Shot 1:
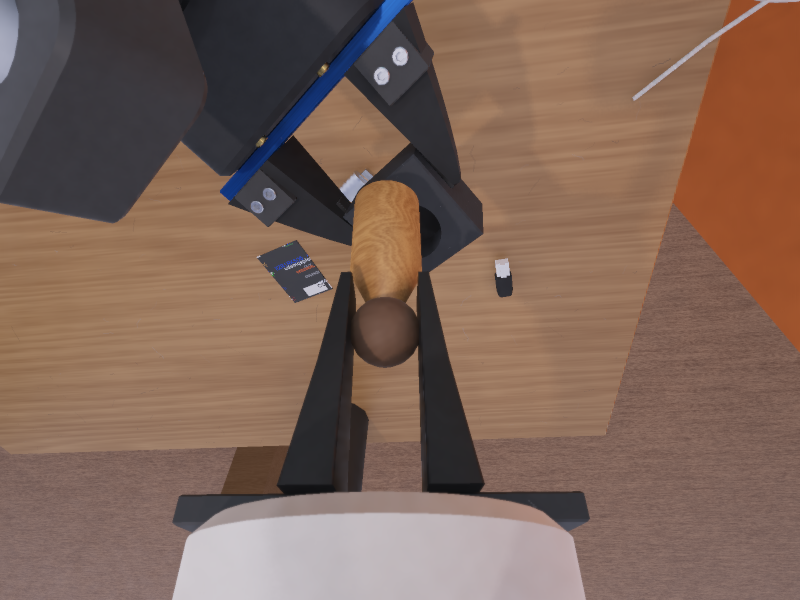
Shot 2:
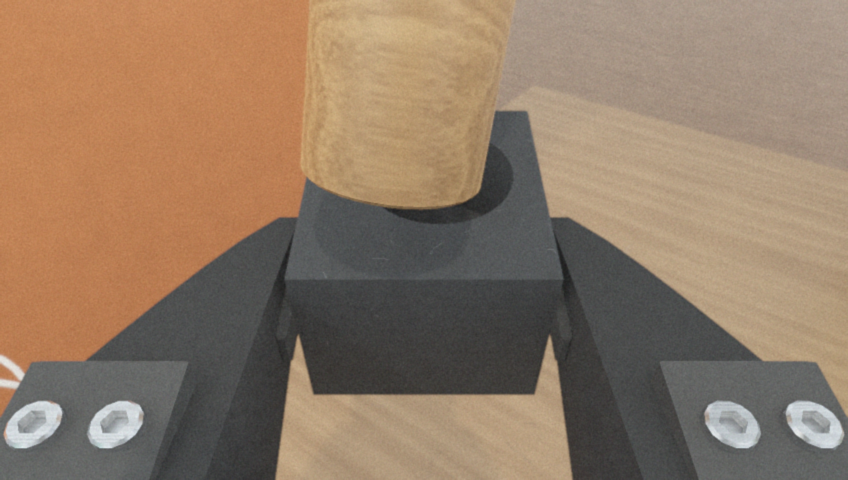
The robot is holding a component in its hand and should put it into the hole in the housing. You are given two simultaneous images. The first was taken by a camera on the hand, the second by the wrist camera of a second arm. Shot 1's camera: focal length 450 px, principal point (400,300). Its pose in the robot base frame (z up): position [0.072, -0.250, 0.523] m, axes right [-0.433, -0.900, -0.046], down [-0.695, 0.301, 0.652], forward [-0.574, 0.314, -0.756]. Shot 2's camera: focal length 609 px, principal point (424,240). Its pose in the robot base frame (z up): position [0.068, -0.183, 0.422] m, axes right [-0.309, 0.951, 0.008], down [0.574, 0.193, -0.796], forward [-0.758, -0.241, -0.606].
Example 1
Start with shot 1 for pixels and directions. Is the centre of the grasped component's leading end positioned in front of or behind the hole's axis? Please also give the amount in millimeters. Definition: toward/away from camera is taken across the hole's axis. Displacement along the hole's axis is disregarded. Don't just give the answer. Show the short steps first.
Shot 1: leading end at (386,204), hole at (410,232)
Shot 2: leading end at (391,175), hole at (438,172)
Let g be the gap along the axis, d the offset away from shot 1's camera, and s the offset to the right in shot 1
s ≈ -11.8 mm
In shot 1 it looks -7.3 mm out along the axis: 0.45 g + 0.89 d + 0.06 s = -7.3
In shot 2 it looks -0.5 mm out along the axis: 0.78 g + 0.33 d + 0.53 s = -0.5
Solving: g = 13.4 mm, d = -14.2 mm
Final answer: in front, 14.2 mm
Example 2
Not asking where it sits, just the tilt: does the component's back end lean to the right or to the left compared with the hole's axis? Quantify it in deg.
right, 13°
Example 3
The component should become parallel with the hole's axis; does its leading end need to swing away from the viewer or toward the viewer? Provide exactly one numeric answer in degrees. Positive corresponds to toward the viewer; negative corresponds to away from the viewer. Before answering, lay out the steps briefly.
Leading end at (386,204)
50 mm back along its center line: (385,325)
If it were straight, that would be at (356,279)
The difference has a component of 42.5 px away from the viewer
At about 2.92 px/mm, that's 42.5 / 2.92 = 14.6 mm
Its back end leans asin(14.6 / 50) = 17° that way, so its leading end points toward the viewer
Final answer: -17
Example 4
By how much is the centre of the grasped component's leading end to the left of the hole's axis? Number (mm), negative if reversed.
11.8
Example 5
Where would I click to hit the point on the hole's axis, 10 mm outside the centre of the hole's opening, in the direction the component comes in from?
(407,244)
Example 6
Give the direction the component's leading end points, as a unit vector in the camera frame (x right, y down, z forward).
[-0.01, -0.82, 0.58]
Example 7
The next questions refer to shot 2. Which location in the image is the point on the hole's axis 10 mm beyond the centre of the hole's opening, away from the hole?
(439,120)
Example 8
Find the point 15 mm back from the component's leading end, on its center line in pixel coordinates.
(406,52)
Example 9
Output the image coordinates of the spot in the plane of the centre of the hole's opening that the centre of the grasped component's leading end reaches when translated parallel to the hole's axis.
(395,250)
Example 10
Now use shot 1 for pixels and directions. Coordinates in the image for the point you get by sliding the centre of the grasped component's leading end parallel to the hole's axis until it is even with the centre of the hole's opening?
(392,190)
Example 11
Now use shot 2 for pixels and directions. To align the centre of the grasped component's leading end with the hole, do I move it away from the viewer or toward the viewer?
away
